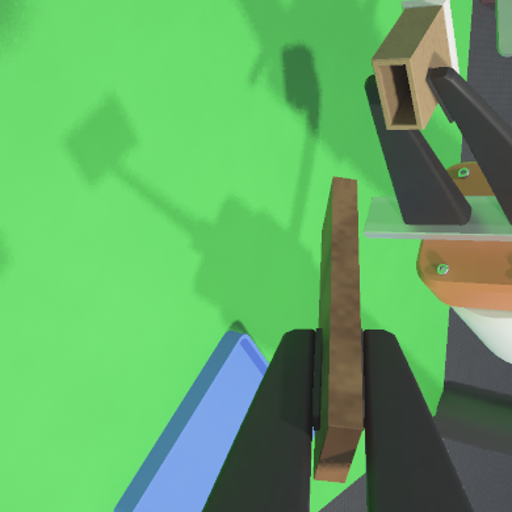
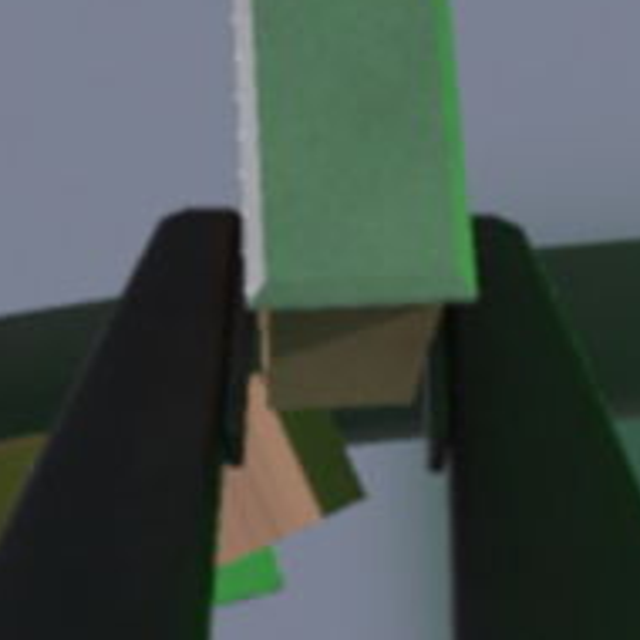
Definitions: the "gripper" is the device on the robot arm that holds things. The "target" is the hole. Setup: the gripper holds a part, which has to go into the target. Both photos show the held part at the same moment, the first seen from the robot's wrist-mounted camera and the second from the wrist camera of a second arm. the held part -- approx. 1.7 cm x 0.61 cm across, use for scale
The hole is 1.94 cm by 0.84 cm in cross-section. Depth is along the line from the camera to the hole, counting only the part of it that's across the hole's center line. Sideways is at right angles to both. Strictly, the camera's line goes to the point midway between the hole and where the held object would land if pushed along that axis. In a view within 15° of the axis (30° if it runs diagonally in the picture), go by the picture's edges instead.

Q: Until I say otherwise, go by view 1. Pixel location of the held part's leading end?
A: [338, 205]
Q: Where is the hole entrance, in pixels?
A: [397, 96]
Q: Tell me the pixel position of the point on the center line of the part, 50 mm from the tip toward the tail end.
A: [337, 350]
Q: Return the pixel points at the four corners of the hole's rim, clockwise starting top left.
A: [377, 65], [405, 64], [417, 125], [390, 125]
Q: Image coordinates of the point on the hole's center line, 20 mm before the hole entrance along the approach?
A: [374, 135]
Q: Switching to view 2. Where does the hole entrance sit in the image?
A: [330, 275]
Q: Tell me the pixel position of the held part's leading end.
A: [313, 435]
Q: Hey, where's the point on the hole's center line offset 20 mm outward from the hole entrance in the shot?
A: [321, 343]
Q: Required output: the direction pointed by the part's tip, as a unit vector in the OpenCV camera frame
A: [0.40, -0.35, -0.85]
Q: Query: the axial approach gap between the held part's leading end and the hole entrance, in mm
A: 48.0 mm
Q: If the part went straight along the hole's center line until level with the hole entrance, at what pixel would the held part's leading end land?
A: [331, 298]
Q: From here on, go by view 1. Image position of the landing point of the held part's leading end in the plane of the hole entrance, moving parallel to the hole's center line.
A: [399, 102]
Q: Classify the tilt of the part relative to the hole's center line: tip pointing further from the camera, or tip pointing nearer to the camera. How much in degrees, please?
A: Further, 14°
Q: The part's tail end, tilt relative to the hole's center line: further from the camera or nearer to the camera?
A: Nearer
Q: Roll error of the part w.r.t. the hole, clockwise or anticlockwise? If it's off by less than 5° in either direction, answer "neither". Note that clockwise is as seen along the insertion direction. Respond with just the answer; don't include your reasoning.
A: Clockwise
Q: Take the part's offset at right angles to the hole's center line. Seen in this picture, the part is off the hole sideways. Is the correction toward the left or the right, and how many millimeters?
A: Toward the left, 1.3 mm
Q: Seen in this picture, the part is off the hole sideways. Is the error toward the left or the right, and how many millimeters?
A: Toward the right, 1.3 mm
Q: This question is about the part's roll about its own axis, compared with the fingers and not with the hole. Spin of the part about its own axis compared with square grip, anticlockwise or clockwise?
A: Clockwise
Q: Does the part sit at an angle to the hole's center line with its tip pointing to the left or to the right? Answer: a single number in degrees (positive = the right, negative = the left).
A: -17
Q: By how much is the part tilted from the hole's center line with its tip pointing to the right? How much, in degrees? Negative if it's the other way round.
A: -17
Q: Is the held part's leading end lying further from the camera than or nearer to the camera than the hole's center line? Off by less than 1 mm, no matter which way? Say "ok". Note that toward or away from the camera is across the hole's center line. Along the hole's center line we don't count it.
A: Further
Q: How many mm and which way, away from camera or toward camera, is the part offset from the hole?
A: 1.6 mm away from the camera.
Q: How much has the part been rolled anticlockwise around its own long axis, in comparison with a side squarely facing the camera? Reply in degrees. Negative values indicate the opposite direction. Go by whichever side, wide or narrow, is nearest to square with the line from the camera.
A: -10
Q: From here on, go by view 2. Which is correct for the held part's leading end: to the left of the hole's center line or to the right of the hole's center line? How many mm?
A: Right, 0.3 mm
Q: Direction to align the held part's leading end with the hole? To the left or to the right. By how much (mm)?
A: Left, 0.3 mm
